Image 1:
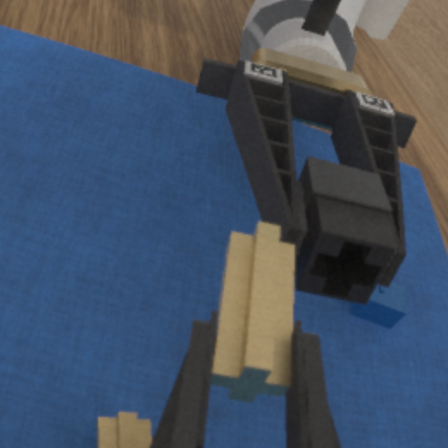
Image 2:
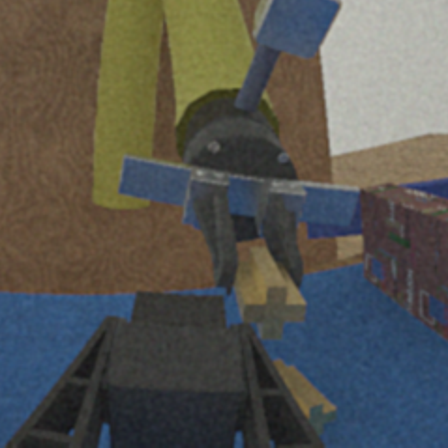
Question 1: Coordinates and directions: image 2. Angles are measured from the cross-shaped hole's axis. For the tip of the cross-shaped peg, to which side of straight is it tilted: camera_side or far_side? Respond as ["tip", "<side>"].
["tip", "camera_side"]
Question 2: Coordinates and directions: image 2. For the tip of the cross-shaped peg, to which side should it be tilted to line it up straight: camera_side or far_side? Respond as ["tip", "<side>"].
["tip", "far_side"]
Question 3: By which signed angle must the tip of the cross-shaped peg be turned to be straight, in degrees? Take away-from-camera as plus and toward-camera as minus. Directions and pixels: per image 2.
+10.8°
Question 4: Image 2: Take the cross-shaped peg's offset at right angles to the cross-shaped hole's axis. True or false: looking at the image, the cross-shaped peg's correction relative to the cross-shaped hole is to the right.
False
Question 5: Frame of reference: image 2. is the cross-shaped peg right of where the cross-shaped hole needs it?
yes
